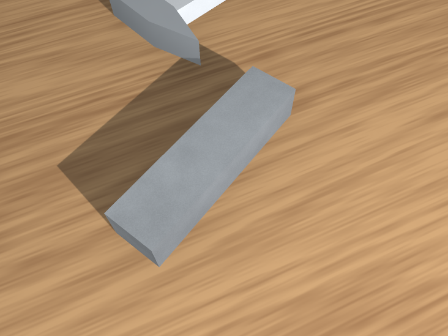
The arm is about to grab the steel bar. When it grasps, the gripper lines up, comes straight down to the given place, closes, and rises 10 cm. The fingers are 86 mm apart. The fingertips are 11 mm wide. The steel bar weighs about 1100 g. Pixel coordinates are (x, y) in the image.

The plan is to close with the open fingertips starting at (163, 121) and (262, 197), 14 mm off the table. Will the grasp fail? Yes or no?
No
